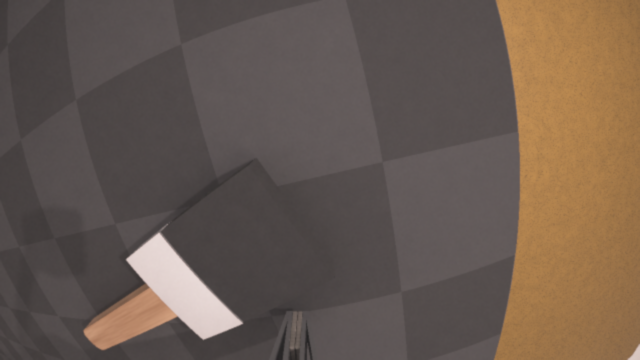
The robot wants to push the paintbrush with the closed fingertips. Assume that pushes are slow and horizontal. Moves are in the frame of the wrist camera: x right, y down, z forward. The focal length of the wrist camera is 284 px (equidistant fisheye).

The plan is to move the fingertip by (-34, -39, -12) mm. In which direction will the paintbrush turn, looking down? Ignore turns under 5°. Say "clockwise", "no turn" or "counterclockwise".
counterclockwise

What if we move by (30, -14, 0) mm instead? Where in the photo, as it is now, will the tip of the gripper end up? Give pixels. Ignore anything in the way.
(368, 292)
